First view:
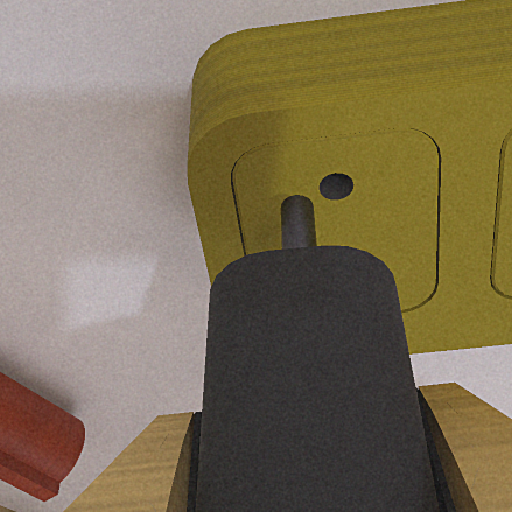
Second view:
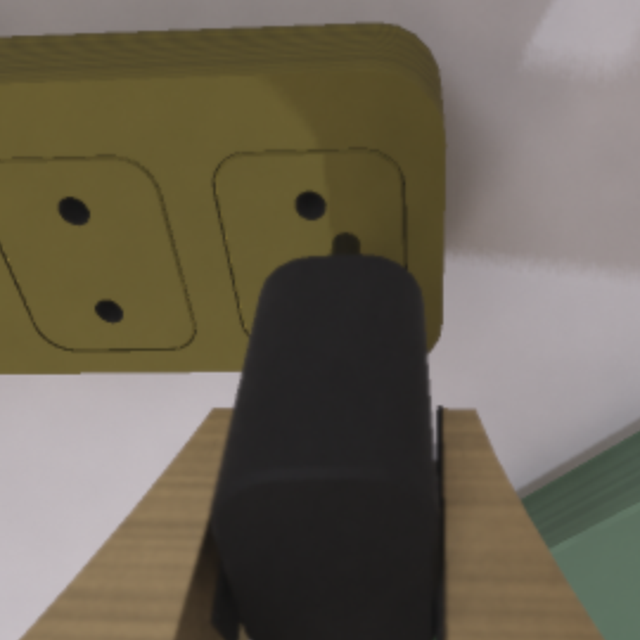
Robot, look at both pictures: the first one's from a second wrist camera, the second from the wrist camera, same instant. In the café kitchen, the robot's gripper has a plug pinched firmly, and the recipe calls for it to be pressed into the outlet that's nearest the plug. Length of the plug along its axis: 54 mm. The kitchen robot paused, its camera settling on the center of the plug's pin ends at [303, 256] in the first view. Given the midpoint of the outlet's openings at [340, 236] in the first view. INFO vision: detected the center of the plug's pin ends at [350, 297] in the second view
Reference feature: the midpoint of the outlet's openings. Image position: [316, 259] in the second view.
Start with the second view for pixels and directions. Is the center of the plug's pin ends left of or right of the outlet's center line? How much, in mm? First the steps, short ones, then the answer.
Tip at [350, 297], outlet at [316, 259]
Gap along the axis ≈ 6.6 mm
Pushed straight in, it lands at [353, 274]
Its miss has a component of 38.5 px right
Scale that way ≈ 6.11 px/mm
Offset = 38.5 / 6.11 = 6.3 mm
Answer: Right, 6.3 mm

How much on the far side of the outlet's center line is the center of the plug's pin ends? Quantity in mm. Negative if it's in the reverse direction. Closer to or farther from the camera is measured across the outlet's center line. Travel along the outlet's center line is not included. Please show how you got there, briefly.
The second view: tip at [350, 297], outlet at [316, 259]
The first view: tip at [303, 256], outlet at [340, 236]
Let g be the gap along the axis, d the offset away from the second view's camera, and s the offset to the right in the second view
s ≈ 6.3 mm
In the second view it looks 4.6 mm out along the axis: 0.52 g + 0.85 d - 0.04 s = 4.6
In the first view it looks 2.0 mm out along the axis: 0.68 g - 0.71 d - 0.21 s = 2.0
Solving: g = 6.6 mm, d = 1.7 mm
Answer: 1.7

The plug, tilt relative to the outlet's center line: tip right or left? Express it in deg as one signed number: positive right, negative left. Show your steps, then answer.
Tip at [350, 297]
50 mm back along its center line: [335, 558]
If it were straight, that would be at [320, 558]
The difference has a component of 14.5 px right
At about 9.34 px/mm, that's 14.5 / 9.34 = 1.6 mm
Its back end leans asin(1.6 / 50) = 2° that way, so its tip points left
Answer: -2

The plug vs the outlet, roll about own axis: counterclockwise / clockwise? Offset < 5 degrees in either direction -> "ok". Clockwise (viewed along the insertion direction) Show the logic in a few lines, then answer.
Across its tip, its midline runs from [337, 297] to [363, 296]
Matched to the outlet, that would run from [337, 297] to [363, 296]
So it's rolled about 0°
Answer: ok

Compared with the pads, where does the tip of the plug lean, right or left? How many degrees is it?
Left, 3 degrees

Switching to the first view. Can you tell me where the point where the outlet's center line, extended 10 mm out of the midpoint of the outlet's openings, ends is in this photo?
[348, 284]

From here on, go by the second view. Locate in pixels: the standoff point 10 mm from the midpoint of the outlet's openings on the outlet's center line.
[310, 293]

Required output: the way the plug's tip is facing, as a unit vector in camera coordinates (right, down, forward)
[0.00, -0.67, 0.74]

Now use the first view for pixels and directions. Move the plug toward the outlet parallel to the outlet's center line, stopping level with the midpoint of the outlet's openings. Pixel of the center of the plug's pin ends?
[299, 225]
